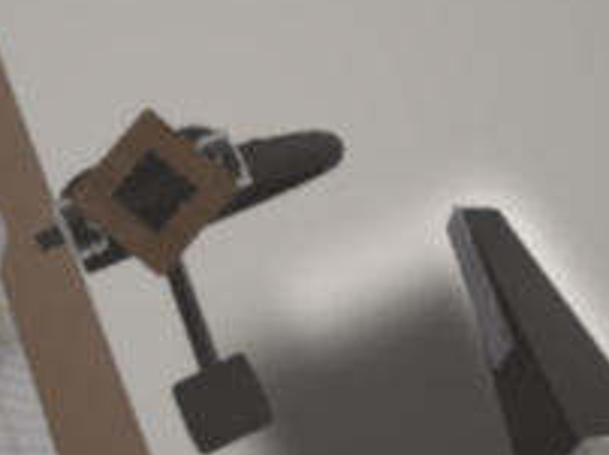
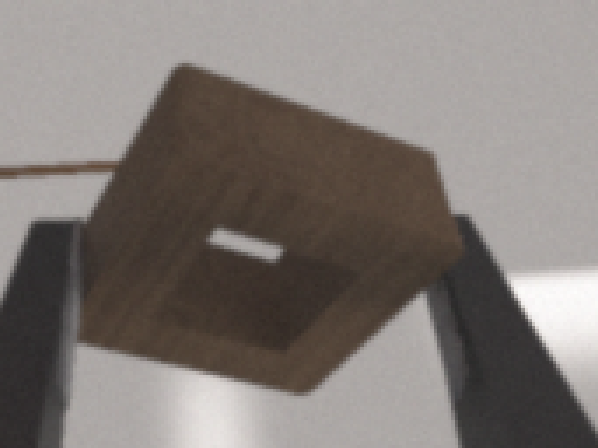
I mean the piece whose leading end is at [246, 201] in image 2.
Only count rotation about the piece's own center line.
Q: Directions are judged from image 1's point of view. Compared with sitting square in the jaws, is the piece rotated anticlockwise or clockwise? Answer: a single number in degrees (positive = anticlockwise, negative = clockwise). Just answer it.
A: 25

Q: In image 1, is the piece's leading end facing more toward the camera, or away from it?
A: toward

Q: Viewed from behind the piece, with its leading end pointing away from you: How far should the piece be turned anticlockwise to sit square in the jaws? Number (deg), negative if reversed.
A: 25

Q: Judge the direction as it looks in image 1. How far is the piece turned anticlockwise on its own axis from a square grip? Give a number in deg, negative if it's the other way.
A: 25
